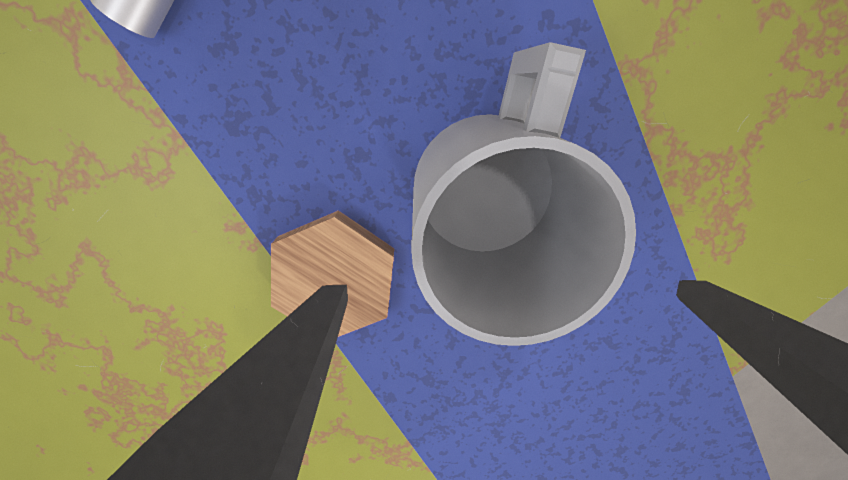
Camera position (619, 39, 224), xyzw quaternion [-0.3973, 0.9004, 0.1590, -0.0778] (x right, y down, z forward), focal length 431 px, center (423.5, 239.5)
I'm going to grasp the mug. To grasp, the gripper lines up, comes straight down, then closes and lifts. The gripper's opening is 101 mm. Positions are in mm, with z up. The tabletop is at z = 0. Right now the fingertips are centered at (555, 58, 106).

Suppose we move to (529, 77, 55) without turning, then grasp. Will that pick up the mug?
No.

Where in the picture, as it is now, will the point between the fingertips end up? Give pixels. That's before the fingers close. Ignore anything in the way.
(490, 302)

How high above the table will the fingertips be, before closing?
55 mm
